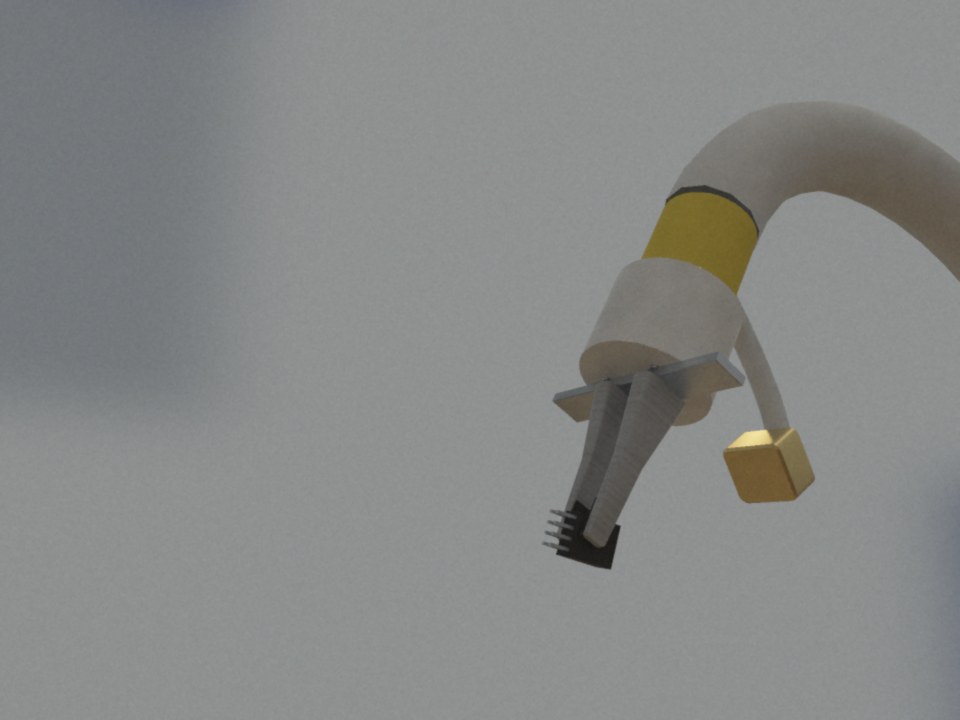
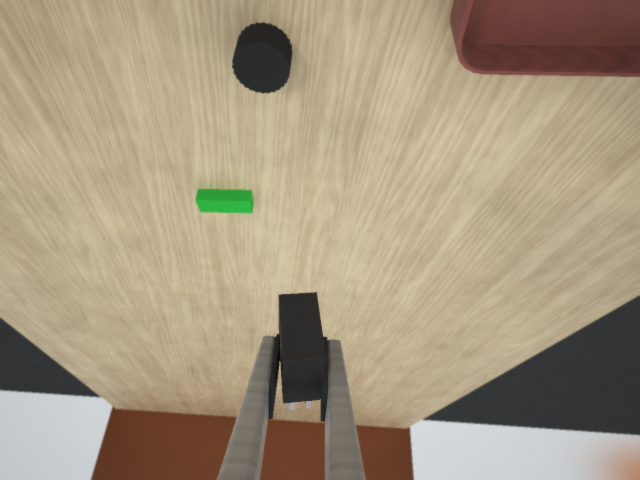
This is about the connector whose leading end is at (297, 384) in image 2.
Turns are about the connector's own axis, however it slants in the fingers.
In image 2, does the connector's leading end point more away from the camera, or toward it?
away
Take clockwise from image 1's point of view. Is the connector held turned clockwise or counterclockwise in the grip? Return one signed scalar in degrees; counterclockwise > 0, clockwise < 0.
-9
